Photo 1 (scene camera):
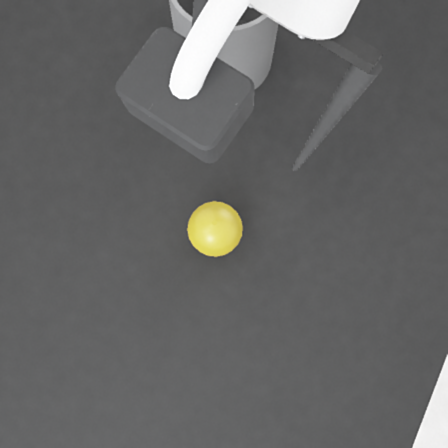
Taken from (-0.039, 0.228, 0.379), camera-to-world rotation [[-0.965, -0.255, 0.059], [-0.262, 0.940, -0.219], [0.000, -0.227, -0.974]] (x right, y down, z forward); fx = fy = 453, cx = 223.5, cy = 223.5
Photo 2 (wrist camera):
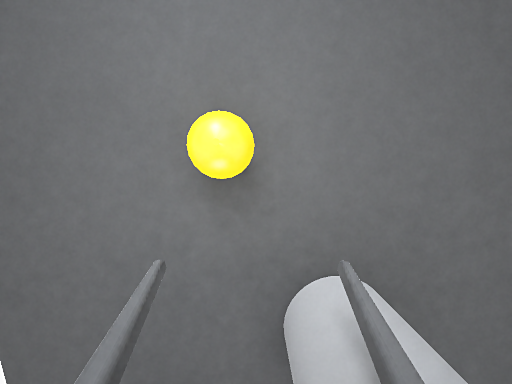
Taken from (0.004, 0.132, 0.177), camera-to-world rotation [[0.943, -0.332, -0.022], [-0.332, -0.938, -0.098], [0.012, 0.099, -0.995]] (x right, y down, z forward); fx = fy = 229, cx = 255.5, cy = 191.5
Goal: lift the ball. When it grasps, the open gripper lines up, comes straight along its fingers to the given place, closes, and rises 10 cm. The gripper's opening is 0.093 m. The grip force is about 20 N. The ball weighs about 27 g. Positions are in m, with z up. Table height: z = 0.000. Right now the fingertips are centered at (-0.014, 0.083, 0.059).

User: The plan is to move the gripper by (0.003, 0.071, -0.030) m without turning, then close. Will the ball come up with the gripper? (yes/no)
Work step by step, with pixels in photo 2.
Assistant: Open fingertips: (146, 141) and (292, 143)
Their height above the table: 0.029 m
Way in: clear.
The fingers overlap it by 0.016 m from their tips.
Width at the pads: 0.041 m
Once gripped, the pads press on it about 10° from head-on.
Weight: about 27 g
Center of mass: (221, 145)
The pads can hold that.
Answer: yes
